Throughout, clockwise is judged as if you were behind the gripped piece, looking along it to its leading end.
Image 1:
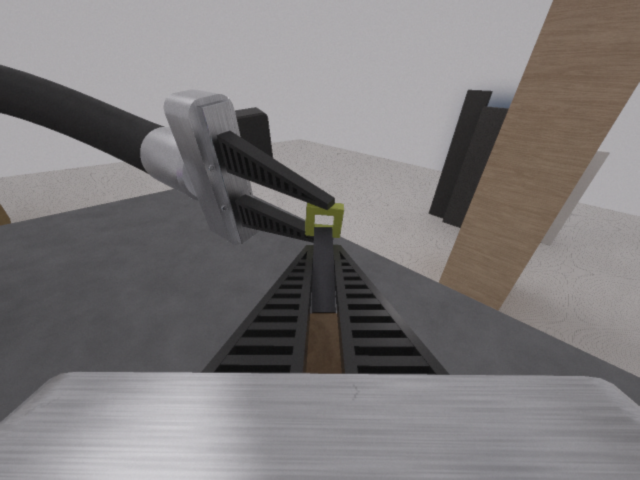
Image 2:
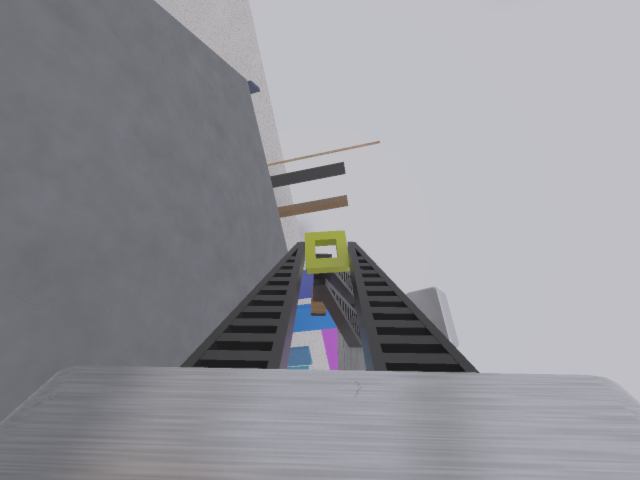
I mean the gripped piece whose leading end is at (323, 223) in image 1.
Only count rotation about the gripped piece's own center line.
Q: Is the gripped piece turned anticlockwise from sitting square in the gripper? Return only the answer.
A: yes
